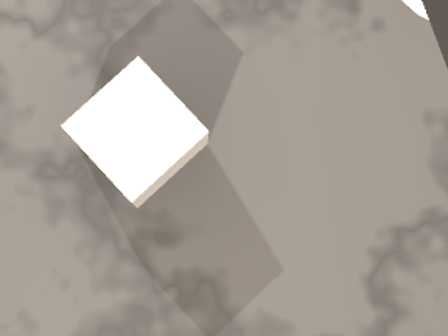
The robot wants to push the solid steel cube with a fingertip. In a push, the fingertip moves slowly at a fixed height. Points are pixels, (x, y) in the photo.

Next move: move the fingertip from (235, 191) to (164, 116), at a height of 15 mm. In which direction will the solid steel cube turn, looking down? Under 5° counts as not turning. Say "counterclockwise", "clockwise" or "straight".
counterclockwise
